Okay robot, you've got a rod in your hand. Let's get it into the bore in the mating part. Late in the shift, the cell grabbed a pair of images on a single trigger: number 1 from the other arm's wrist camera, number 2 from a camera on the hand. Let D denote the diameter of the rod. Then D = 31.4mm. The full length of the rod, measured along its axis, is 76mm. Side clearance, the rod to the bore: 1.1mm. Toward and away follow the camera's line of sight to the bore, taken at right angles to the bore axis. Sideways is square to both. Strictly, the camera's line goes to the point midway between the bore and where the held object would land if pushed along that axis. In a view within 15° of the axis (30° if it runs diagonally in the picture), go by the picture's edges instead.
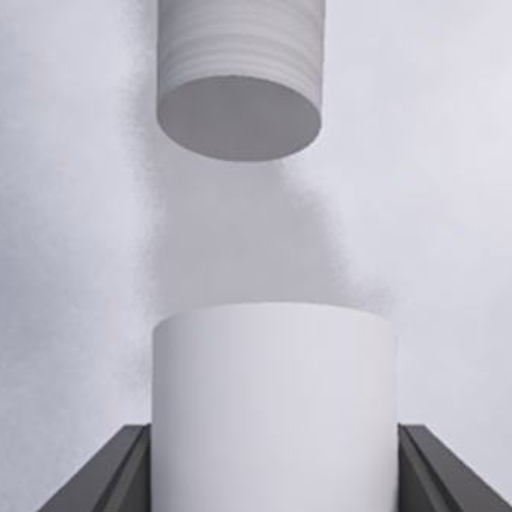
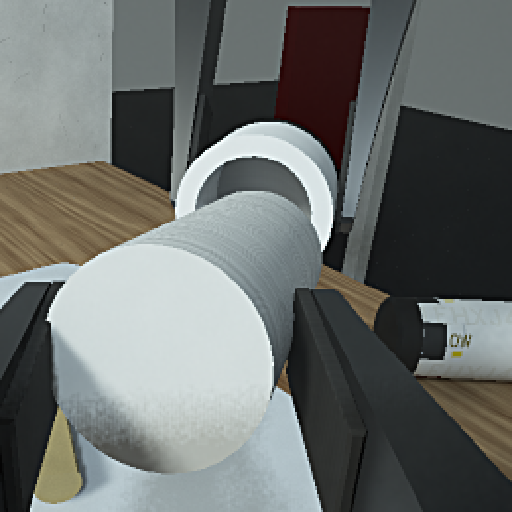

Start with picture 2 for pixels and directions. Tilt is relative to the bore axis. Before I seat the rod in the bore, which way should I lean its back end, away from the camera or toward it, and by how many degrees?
Away from the camera, by 5 degrees.

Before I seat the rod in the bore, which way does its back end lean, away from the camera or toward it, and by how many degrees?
Toward the camera, by 5 degrees.

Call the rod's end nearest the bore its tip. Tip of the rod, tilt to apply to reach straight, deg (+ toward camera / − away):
5°

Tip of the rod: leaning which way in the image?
Right

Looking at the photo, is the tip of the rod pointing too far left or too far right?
It's pointing too far right.

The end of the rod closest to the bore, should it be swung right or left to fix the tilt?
It should be swung left.

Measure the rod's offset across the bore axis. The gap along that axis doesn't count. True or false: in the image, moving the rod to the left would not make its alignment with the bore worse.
True
